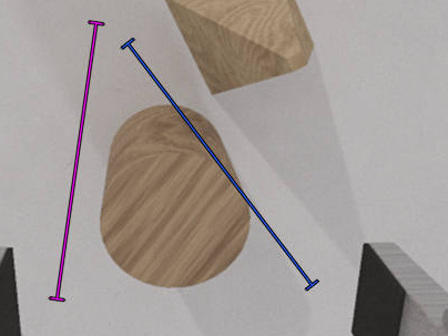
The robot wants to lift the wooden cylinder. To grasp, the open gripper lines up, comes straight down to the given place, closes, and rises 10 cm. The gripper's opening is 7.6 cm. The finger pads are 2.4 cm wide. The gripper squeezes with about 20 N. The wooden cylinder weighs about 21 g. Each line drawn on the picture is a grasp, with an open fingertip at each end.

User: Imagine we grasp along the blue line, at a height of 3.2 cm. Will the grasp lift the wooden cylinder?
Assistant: Yes
